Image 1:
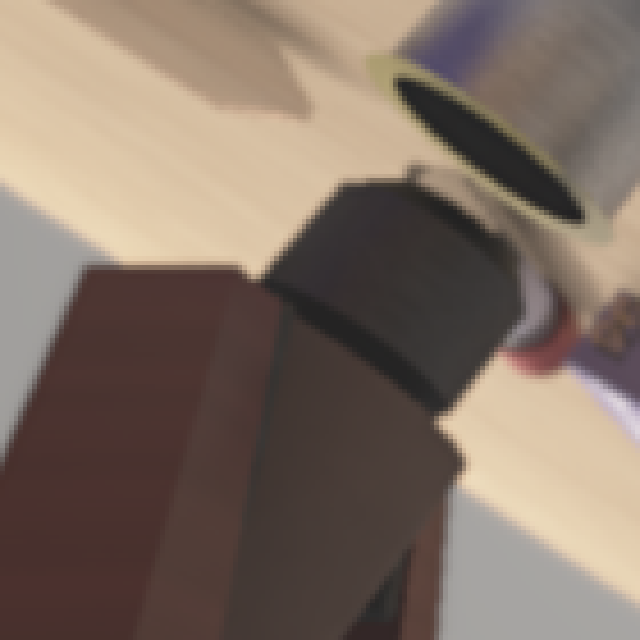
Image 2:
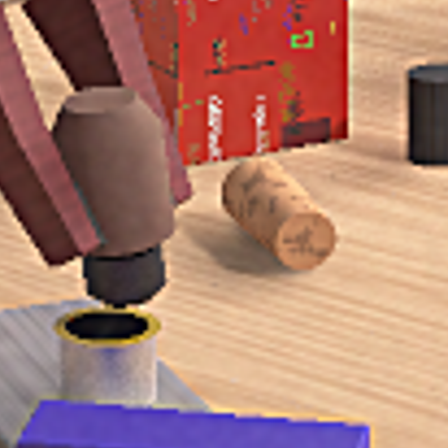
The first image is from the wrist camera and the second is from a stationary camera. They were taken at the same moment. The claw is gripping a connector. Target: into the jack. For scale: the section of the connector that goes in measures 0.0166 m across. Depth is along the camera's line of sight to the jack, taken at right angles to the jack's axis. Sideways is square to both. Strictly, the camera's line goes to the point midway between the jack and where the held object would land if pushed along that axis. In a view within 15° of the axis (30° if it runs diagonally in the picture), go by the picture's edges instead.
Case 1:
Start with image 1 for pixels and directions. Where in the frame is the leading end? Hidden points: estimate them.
(453, 227)

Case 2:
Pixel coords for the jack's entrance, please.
(490, 152)

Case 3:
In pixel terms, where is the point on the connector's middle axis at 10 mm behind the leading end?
(366, 333)

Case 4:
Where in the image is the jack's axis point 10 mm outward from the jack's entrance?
(399, 260)

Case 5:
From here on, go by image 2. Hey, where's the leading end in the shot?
(127, 296)

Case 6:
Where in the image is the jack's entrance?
(107, 326)

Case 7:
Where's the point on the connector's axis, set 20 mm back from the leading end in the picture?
(114, 205)

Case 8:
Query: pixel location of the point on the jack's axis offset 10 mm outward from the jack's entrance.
(106, 280)

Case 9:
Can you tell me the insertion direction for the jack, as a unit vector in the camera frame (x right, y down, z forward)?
[0.05, 0.96, 0.27]

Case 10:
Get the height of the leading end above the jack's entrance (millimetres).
5.1

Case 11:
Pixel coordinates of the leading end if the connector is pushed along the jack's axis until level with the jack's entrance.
(128, 319)

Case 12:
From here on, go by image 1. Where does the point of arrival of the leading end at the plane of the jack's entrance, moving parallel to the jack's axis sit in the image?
(496, 176)

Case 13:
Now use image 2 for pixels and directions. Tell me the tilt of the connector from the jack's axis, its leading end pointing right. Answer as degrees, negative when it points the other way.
6

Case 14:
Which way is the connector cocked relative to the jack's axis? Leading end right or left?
right

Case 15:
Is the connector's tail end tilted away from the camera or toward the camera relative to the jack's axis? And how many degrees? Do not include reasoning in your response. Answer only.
2 degrees toward

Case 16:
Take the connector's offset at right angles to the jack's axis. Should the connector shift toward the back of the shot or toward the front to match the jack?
Toward the front
